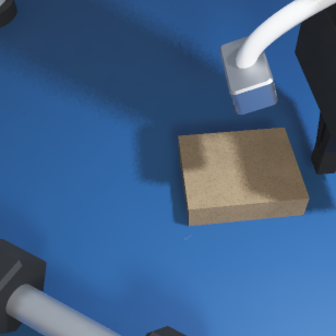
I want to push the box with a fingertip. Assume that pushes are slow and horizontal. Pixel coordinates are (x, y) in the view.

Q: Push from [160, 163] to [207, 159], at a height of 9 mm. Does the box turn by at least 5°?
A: Yes.
